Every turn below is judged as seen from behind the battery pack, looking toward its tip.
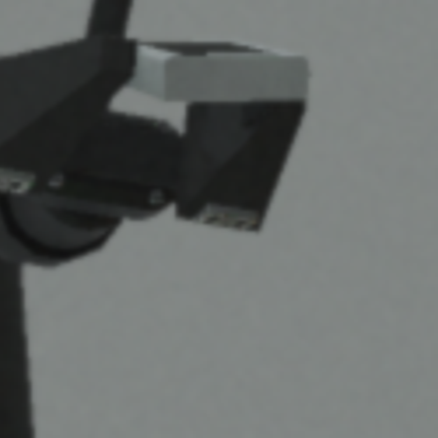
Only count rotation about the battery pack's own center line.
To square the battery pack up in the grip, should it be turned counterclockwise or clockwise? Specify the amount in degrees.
Counterclockwise, 10.7 deg
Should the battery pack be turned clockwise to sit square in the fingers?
No
